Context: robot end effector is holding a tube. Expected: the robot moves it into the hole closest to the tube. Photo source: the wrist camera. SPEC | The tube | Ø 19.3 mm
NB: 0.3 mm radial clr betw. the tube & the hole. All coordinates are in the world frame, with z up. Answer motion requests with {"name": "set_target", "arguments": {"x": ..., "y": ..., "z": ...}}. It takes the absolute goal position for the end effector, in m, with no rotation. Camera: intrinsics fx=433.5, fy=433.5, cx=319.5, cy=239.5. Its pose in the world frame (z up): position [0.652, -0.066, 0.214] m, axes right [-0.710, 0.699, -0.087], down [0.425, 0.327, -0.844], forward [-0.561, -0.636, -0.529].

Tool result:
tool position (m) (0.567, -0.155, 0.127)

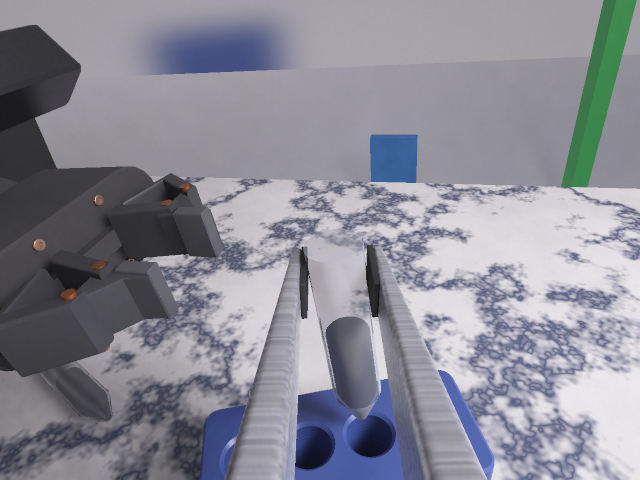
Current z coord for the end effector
0.127 m

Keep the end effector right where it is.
{"name": "set_target", "arguments": {"x": 0.567, "y": -0.155, "z": 0.127}}
